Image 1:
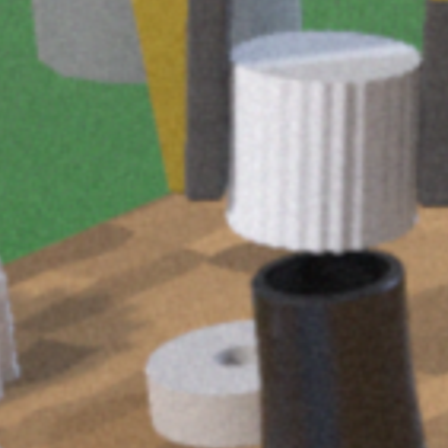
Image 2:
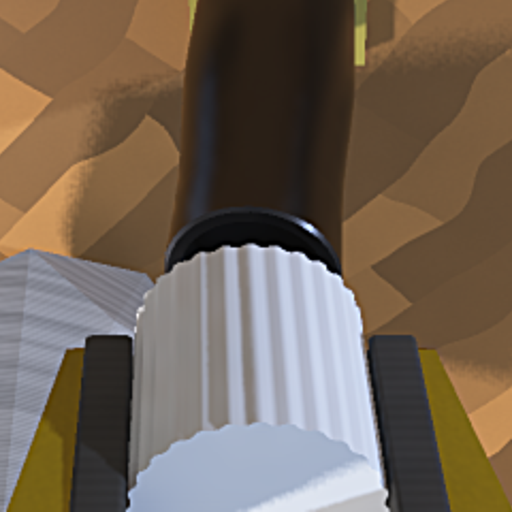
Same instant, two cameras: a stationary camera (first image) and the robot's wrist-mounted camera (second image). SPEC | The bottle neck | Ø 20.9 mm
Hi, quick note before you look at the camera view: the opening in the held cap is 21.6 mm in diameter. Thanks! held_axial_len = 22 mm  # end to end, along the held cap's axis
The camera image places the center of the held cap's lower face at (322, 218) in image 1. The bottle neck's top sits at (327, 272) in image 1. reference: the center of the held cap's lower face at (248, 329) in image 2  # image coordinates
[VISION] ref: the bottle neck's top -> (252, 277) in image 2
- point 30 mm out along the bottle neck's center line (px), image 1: (307, 56)
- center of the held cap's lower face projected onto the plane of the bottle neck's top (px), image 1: (327, 272)
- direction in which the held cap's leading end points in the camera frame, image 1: [-0.05, 0.97, 0.24]
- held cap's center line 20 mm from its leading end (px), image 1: (325, 73)

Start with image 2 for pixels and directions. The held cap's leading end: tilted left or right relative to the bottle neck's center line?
left

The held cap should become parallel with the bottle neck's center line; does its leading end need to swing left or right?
right
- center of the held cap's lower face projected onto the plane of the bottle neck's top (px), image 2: (252, 277)
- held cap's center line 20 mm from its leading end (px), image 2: (256, 490)

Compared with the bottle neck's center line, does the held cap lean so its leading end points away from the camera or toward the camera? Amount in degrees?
away, 0.8°

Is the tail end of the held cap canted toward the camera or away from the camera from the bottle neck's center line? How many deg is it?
toward, 0.8°
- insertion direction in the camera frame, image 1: [0.06, 0.97, 0.25]
